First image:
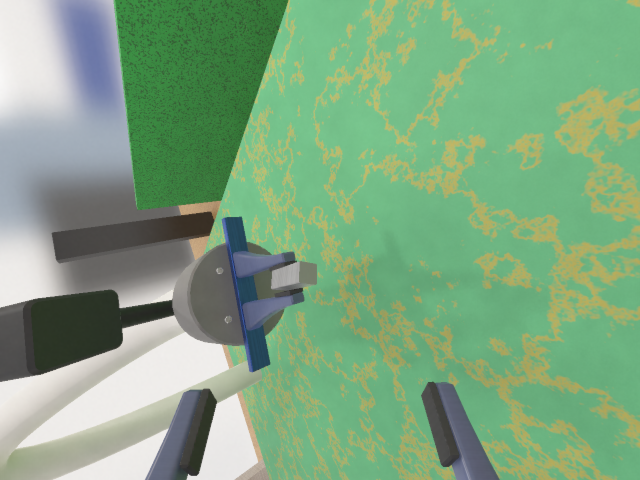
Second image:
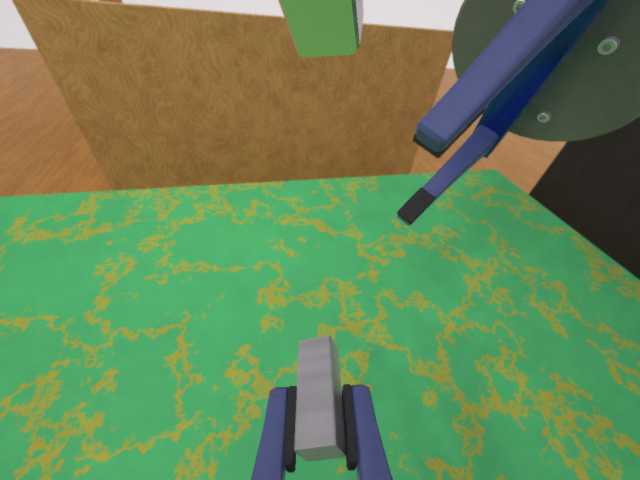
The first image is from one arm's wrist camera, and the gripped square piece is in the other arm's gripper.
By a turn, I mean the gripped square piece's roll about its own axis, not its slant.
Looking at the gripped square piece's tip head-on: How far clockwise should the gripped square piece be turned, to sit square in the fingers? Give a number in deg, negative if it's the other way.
-17.3
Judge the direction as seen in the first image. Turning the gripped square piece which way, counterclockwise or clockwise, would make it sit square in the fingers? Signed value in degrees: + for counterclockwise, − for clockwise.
17.3
